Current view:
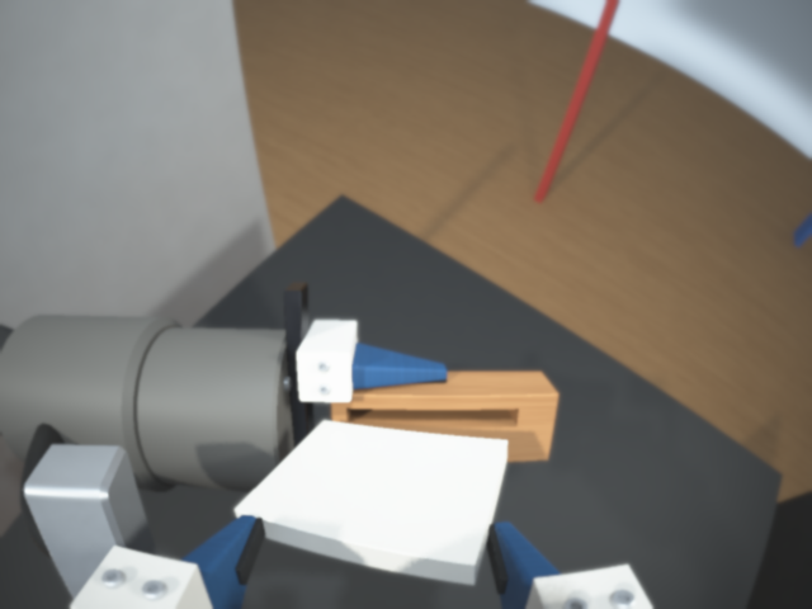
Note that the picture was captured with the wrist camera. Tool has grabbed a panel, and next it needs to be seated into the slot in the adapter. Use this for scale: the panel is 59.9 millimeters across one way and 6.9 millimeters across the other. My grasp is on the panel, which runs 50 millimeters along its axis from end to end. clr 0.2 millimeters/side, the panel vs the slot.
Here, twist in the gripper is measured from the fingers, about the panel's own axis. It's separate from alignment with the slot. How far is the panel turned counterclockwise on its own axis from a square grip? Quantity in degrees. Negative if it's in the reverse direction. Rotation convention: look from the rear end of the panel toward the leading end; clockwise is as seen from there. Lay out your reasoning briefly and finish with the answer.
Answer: Across its leading end, its midline runs from (325, 429) to (507, 449)
Square in the fingers, that would run from (324, 422) to (506, 457)
So it's rolled about 5° counterclockwise
=> +5
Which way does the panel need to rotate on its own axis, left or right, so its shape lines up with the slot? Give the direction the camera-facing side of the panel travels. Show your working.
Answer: Across its leading end, its midline runs from (325, 429) to (507, 449)
Matched to the slot, that would run from (325, 423) to (506, 456)
So it's rolled about 5° left
=> Right
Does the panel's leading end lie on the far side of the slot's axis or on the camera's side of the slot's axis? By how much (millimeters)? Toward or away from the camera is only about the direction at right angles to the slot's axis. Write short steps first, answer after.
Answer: Leading end at (410, 440), slot at (433, 419)
Gap along the axis ≈ 16.5 mm
Pushed straight in, it lands at (409, 416)
Its miss has a component of 4.5 px towards the camera
Scale that way ≈ 2.54 px/mm
Offset = 4.5 / 2.54 = 1.8 mm
=> 1.8 mm to the camera's side
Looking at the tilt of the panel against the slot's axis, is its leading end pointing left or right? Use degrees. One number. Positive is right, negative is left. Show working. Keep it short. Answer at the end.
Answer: Leading end at (410, 440)
30 mm back along its center line: (374, 499)
If it were straight, that would be at (413, 499)
The difference has a component of 38.5 px left
At about 3.92 px/mm, that's 38.5 / 3.92 = 9.8 mm
Its rear end leans asin(9.8 / 30) = 19° that way, so its leading end points right
=> +19
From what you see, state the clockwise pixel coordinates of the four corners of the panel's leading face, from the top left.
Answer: (324, 420), (507, 440), (506, 459), (327, 437)
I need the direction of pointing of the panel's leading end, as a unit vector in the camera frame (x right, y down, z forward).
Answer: [0.32, -0.25, 0.91]
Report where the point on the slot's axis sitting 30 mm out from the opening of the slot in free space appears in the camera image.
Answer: (440, 466)
